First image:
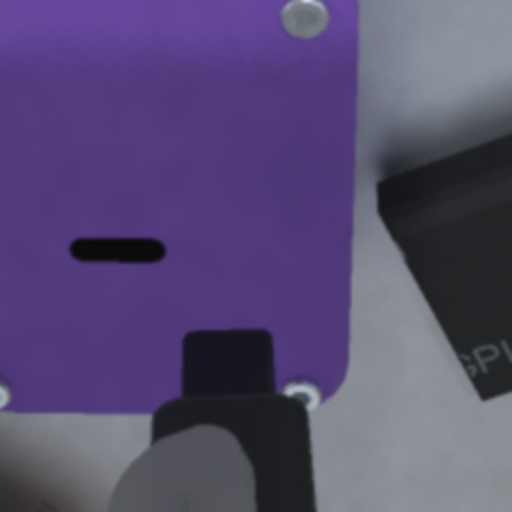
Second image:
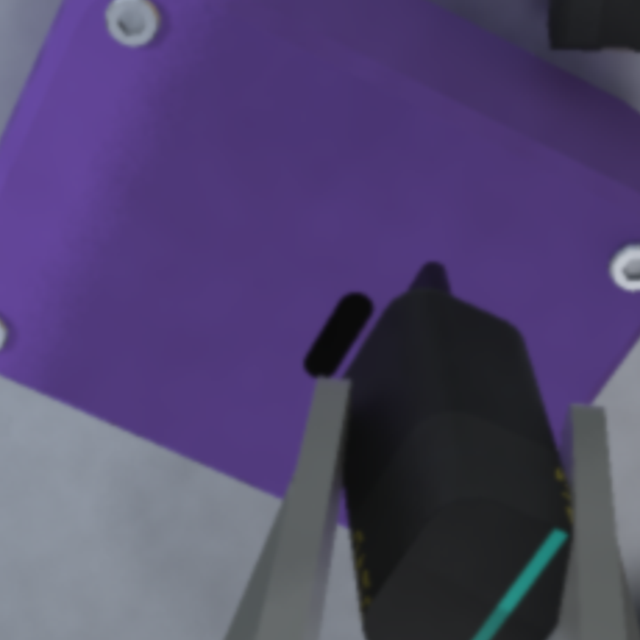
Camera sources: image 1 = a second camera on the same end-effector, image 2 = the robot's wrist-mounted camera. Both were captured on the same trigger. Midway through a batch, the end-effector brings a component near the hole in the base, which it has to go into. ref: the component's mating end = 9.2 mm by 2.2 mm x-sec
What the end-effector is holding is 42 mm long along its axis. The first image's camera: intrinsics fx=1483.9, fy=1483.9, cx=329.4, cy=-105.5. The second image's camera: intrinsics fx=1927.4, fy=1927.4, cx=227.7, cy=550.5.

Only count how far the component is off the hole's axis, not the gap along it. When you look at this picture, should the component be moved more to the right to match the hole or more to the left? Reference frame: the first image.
left
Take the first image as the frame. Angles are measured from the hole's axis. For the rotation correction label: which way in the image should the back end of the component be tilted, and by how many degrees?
Left, 5°
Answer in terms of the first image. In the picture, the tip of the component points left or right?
left
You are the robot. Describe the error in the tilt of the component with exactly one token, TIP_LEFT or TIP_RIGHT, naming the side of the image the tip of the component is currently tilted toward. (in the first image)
TIP_LEFT
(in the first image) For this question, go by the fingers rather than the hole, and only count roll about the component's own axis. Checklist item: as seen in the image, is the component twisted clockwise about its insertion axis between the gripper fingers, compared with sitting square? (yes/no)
Yes
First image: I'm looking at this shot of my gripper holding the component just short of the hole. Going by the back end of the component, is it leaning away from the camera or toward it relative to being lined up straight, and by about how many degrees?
Away from the camera, 4°
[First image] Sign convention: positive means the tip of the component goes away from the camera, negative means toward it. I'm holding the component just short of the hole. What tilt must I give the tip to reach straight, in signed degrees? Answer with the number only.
4
